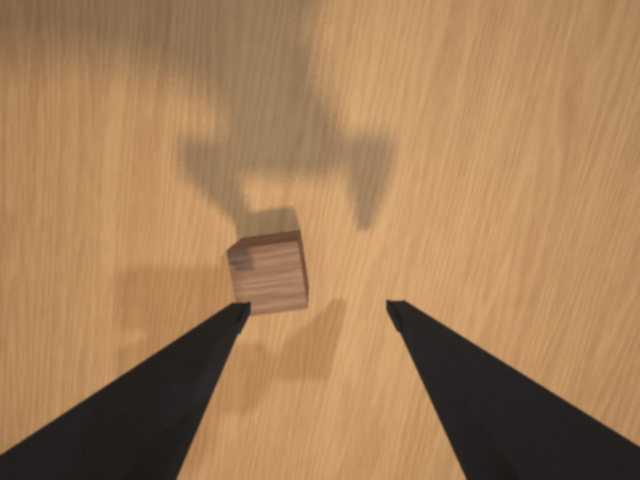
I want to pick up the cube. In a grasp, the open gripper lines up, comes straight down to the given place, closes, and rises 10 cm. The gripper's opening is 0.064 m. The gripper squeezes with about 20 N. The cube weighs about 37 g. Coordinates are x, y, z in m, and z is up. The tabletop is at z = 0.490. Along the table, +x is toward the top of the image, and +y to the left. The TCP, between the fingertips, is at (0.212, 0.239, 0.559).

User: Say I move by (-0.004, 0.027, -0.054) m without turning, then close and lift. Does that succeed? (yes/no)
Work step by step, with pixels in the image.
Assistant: Open fingertips: (223, 280) and (325, 279)
Their height above the table: 0.015 m
Way in: clear.
The fingers overlap it by 0.024 m from their tips.
Width at the pads: 0.040 m
Once gripped, the pads press on it about 5° from head-on.
Weight: about 37 g
Center of mass: (272, 270), 0.008 m horizontally from the middle of where it's gripped
The pads can hold that.
Answer: yes

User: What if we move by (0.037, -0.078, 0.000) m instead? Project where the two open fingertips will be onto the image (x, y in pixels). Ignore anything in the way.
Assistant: (420, 228) and (559, 226)

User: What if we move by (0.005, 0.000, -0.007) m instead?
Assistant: (253, 291) and (383, 290)

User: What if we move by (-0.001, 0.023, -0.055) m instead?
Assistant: (230, 276) and (331, 275)

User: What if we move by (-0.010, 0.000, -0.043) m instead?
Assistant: (264, 295) and (371, 294)

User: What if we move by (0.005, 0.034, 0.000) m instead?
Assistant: (177, 297) and (313, 295)

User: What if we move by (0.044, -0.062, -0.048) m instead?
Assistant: (368, 204) and (477, 203)

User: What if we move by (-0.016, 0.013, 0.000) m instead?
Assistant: (225, 338) and (358, 336)

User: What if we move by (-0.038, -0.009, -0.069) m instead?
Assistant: (284, 322) and (377, 321)
